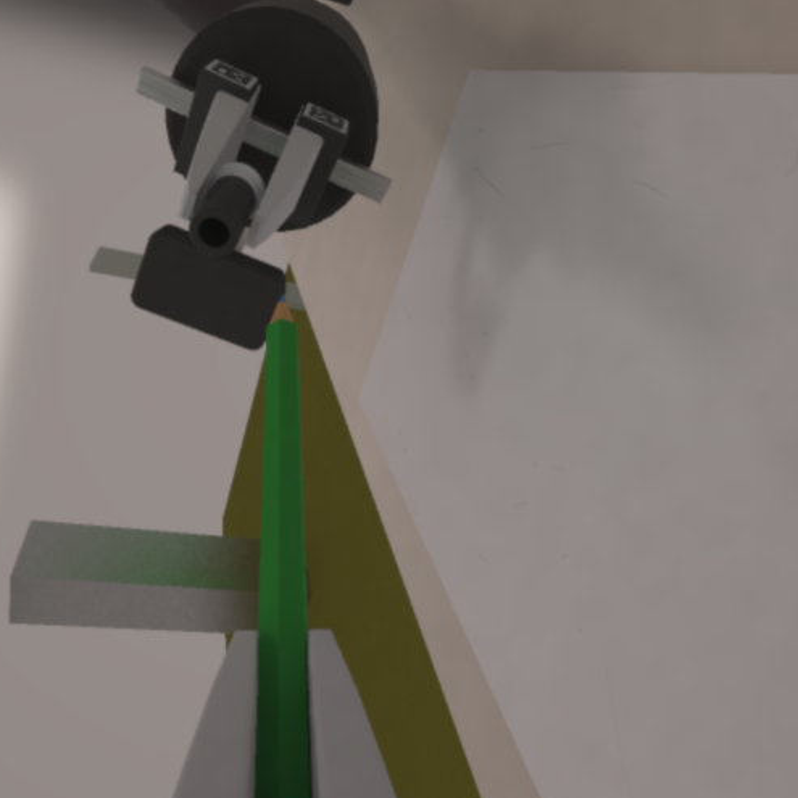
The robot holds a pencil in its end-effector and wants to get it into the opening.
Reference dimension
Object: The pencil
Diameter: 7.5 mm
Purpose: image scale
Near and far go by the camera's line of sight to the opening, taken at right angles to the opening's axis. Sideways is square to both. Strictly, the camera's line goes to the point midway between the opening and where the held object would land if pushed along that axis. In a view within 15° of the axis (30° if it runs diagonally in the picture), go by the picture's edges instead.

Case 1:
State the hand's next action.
Tilt the pencil's tail end 10° to the left and 3° toward the viewer, pivoting on its leading end. Move the pencil 21.1 mm to the left and 1.6 mm toward the viewer. Then slide it straight in.
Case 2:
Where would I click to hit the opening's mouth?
[213, 232]
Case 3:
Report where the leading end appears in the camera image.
[282, 296]
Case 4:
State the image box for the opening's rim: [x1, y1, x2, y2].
[198, 217, 229, 247]
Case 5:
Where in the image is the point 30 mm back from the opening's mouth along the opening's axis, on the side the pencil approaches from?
[179, 294]
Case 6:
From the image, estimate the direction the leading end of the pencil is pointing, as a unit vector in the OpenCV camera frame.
[-0.01, -0.70, 0.72]
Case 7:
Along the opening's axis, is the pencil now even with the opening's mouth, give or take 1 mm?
no
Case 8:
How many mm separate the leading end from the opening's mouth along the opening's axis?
12.6 mm
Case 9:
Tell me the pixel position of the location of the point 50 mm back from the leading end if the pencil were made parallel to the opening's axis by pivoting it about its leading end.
[239, 450]
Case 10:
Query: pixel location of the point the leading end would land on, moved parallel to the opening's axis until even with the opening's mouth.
[289, 271]
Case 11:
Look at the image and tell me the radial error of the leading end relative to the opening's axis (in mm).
21.2 mm
